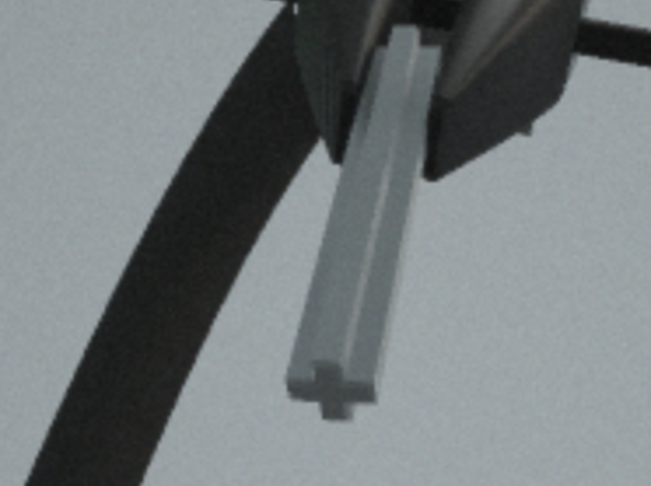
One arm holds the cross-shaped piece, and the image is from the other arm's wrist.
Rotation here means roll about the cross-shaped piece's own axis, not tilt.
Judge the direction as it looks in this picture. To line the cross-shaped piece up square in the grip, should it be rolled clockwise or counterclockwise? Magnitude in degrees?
11 deg clockwise
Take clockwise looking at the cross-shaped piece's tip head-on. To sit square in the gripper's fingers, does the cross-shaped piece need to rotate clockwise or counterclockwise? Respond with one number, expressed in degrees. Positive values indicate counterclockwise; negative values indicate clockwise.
-11
